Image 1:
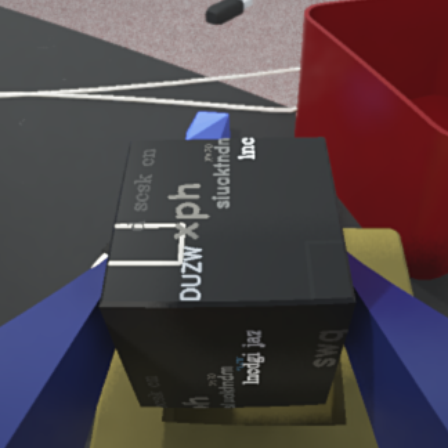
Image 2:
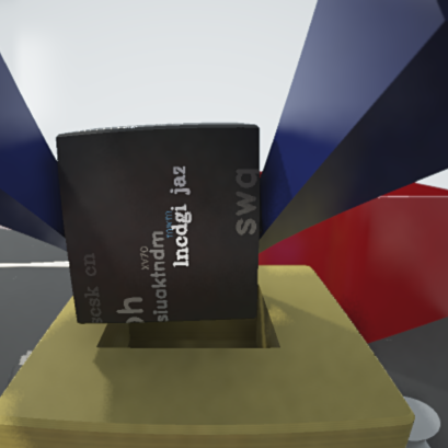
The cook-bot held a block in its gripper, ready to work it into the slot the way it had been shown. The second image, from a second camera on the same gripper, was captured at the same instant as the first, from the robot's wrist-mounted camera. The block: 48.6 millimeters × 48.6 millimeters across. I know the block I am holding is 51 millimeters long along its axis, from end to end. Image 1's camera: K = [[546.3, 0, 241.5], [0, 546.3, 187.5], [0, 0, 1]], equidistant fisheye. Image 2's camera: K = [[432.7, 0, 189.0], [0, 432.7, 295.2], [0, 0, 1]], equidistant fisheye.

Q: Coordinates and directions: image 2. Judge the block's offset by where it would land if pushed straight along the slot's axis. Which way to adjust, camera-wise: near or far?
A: Near.
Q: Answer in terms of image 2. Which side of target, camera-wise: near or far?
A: Far.
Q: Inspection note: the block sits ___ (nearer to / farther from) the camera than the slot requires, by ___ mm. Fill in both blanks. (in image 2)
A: Farther from, 1 mm
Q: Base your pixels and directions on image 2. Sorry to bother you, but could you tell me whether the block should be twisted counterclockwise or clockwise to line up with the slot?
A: Clockwise
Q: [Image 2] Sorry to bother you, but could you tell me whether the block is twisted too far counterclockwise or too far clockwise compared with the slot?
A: Counterclockwise
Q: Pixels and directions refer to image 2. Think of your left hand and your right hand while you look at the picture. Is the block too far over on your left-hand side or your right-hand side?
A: It's too far over on the left-hand side.
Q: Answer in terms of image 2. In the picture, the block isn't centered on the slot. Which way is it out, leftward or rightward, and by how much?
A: Leftward, 7 mm
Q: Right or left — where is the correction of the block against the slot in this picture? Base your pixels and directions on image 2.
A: Right
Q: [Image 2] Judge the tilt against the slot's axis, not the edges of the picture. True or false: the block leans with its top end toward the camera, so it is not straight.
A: True
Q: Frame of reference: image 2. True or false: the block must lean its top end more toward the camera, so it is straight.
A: False
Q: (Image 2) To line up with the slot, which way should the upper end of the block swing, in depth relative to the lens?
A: Away from the lens
